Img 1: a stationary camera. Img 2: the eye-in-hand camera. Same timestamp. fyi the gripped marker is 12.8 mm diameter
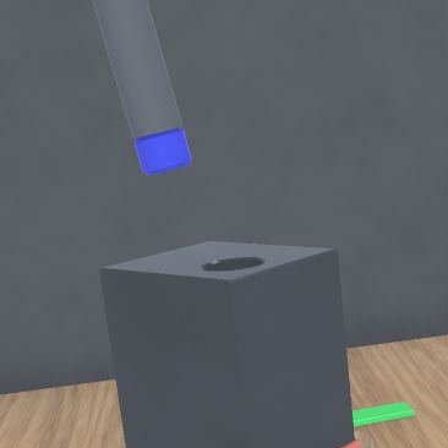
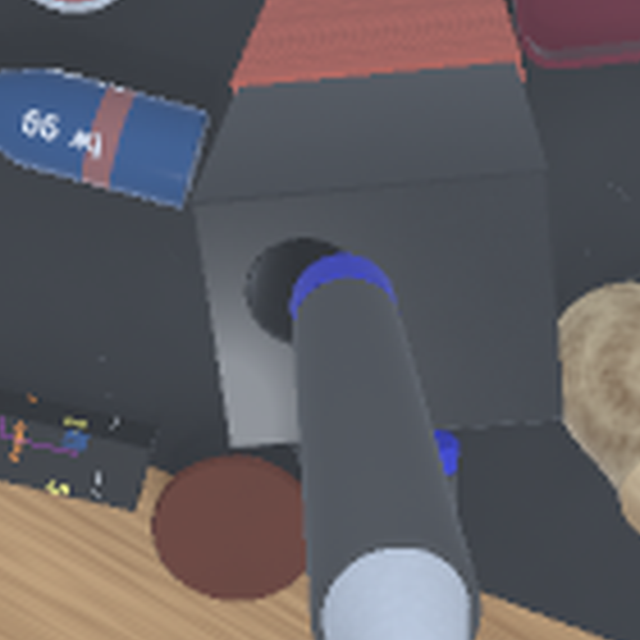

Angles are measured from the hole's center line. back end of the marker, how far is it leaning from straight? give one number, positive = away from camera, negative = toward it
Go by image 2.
-7°
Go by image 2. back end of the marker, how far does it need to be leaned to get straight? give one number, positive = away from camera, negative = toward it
+7°
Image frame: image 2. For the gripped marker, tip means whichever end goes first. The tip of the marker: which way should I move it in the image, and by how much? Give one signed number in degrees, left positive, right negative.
-5°
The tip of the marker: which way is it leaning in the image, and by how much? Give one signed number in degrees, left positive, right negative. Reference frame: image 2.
5°
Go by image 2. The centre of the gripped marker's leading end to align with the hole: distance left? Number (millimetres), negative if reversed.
5.0
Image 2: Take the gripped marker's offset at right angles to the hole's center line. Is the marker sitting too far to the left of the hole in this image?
No
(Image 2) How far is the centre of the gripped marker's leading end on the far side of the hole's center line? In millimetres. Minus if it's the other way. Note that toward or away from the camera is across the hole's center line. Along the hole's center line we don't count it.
-12.7
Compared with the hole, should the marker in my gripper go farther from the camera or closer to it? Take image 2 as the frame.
It should go farther from the camera.
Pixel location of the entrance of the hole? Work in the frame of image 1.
(233, 264)
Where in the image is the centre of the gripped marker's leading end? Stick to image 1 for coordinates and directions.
(168, 169)
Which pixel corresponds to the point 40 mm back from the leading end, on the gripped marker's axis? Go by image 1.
(122, 10)
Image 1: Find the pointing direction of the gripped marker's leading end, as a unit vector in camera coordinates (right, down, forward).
[0.23, 0.95, 0.22]
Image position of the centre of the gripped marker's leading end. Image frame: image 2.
(342, 300)
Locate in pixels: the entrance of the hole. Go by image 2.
(305, 292)
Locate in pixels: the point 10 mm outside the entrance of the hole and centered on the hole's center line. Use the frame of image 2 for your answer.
(300, 324)
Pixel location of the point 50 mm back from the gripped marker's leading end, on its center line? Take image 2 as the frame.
(376, 499)
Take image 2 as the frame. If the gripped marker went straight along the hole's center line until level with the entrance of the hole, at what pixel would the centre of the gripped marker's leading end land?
(350, 217)
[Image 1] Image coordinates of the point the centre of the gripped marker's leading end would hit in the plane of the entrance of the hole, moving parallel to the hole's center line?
(181, 271)
